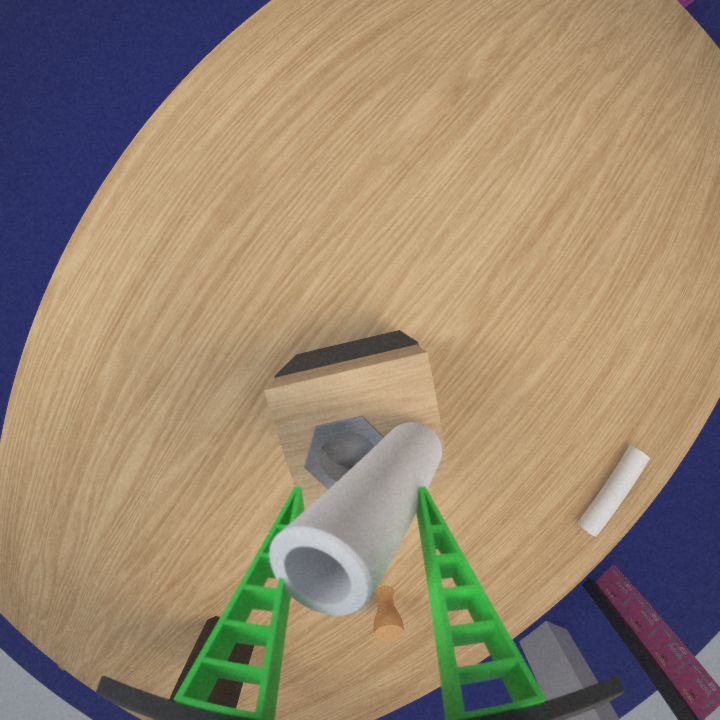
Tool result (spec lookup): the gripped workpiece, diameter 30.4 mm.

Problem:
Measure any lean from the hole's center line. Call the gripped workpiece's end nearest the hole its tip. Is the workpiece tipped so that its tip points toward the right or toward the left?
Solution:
Its tip points toward the right.
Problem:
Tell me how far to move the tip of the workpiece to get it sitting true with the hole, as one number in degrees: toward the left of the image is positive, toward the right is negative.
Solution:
21°
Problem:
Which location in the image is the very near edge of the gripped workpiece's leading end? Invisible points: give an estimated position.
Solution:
[409, 422]
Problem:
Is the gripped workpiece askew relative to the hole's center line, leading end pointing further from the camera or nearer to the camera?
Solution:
Further
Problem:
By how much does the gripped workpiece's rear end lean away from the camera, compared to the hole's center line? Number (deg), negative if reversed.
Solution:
-8
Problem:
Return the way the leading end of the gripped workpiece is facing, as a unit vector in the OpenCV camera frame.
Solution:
[0.36, -0.09, 0.93]
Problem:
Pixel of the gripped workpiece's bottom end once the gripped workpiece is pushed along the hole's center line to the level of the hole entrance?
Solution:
[410, 444]
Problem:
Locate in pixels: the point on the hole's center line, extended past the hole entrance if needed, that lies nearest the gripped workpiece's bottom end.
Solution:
[348, 464]
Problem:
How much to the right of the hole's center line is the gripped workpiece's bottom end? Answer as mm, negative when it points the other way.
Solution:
+33.9
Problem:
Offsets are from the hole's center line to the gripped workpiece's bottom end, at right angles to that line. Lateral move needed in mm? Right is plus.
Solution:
-33.9 mm
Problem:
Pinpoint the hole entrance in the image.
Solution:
[348, 458]
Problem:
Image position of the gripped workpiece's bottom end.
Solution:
[412, 450]
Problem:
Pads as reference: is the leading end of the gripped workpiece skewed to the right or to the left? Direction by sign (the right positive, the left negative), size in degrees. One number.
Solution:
+21
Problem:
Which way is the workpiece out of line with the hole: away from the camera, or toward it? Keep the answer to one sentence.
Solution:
It is out of line toward the camera.
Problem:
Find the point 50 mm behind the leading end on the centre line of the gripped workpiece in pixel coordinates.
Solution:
[383, 491]
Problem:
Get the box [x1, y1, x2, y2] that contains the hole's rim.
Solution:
[320, 432, 377, 483]
